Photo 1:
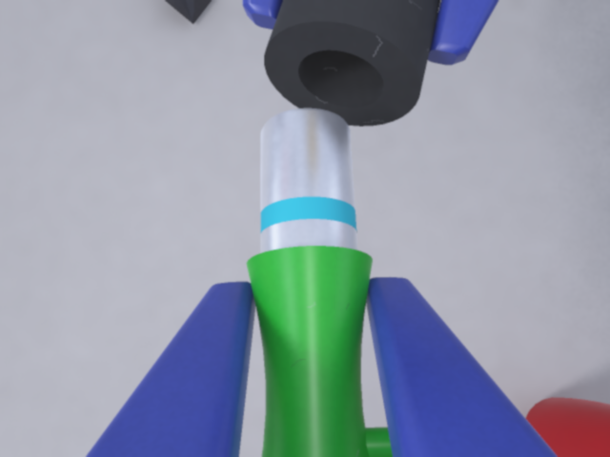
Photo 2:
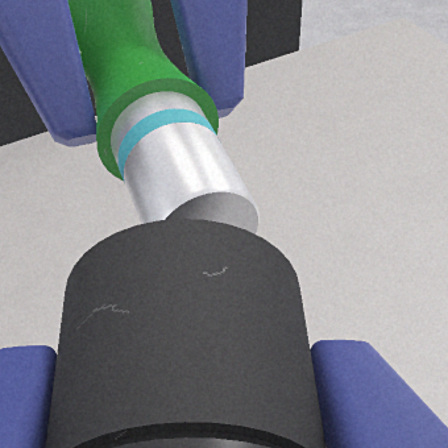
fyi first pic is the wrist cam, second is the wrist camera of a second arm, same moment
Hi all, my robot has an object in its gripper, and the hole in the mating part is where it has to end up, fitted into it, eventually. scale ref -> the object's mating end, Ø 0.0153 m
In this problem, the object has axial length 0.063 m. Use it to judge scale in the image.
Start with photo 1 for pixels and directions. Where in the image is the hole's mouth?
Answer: (340, 80)
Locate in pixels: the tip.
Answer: (305, 130)
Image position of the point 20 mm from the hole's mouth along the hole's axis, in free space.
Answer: (312, 178)
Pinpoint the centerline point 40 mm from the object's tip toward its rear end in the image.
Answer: (313, 373)
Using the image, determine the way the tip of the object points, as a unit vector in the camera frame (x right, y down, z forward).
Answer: [-0.03, -0.94, 0.34]
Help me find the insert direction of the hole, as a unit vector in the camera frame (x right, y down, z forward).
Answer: [0.25, -0.90, 0.36]
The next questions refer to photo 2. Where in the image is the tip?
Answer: (207, 235)
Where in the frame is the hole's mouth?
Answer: (182, 302)
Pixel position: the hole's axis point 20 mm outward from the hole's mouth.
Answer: (180, 192)
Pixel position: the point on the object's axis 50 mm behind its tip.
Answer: (118, 51)
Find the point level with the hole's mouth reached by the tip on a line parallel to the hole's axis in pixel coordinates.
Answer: (210, 302)
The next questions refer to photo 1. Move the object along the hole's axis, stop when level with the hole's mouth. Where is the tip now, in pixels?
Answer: (321, 77)
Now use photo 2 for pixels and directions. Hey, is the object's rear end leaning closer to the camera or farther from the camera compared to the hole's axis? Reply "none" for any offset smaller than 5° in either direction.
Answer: none
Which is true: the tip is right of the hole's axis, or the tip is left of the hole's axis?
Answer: right
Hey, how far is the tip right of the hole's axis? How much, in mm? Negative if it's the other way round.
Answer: 3.4
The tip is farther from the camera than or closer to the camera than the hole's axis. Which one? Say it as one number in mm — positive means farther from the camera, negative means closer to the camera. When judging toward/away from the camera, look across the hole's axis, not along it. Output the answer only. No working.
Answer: 0.2
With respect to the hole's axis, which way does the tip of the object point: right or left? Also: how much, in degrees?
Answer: right, 16°
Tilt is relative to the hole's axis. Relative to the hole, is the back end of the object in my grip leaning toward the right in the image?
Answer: No
